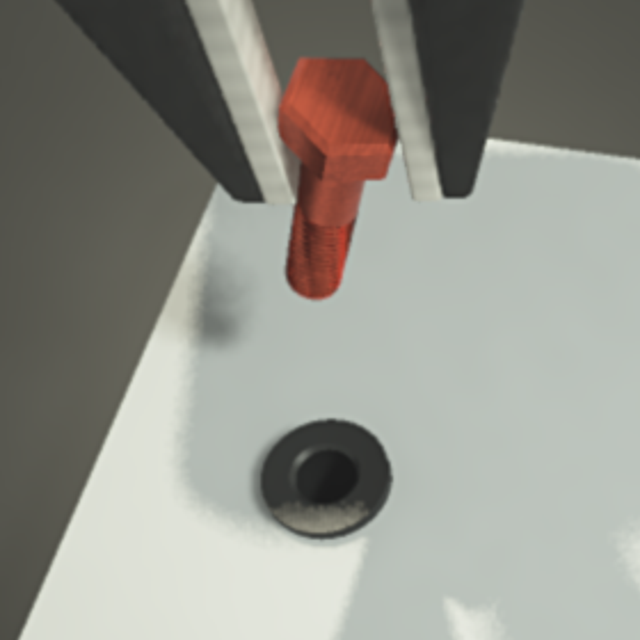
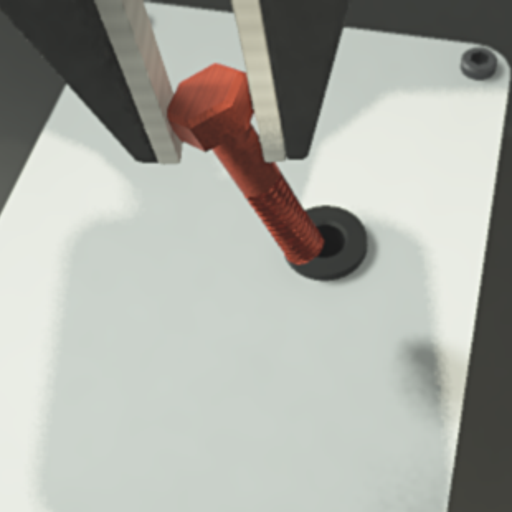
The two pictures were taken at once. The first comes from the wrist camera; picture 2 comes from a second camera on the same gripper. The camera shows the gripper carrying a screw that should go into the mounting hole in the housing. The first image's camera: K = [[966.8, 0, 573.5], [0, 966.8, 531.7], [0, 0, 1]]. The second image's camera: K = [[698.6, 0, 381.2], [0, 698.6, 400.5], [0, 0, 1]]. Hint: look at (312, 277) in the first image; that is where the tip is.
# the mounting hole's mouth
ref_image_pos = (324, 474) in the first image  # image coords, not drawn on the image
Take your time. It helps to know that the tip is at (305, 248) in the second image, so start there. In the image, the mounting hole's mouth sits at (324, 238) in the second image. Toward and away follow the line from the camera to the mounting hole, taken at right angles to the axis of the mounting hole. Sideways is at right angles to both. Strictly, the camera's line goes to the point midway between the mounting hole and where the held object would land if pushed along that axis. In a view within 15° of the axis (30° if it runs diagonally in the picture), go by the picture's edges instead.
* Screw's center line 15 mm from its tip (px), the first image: (333, 171)
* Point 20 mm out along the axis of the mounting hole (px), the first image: (265, 354)
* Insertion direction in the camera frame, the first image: [0.00, 0.41, 0.91]
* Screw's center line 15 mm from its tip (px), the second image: (242, 153)
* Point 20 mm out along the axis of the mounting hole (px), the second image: (312, 135)
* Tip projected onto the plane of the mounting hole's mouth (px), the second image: (315, 311)
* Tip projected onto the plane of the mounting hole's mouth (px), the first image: (346, 367)
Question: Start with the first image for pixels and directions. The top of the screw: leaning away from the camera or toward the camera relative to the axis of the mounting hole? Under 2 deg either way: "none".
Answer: Toward
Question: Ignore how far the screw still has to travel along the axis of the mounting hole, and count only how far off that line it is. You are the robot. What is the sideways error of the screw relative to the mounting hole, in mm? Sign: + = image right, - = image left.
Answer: +6.1 mm
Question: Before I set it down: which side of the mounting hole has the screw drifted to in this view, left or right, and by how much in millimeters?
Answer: Right, 6.1 millimeters
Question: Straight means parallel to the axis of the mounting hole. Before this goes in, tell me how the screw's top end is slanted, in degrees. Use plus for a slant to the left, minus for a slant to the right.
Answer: -15°
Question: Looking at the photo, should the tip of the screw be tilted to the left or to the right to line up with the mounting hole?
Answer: To the right.
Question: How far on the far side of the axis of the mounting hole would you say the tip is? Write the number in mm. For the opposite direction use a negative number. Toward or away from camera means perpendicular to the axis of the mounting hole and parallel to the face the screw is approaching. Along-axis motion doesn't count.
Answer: 10.7
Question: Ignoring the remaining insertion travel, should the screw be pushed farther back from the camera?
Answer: No.
